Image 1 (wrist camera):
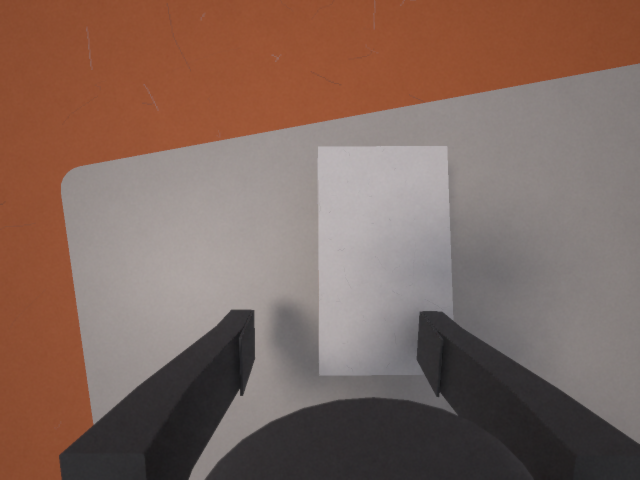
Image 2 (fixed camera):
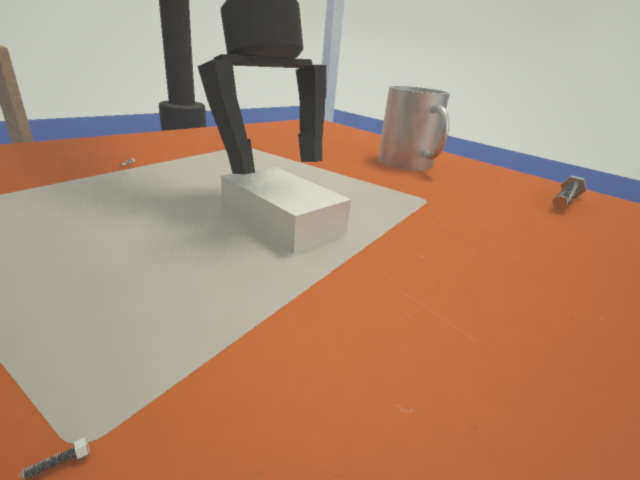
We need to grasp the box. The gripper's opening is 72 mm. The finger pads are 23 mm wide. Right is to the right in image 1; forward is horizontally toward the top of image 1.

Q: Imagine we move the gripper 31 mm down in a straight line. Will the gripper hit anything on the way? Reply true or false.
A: true
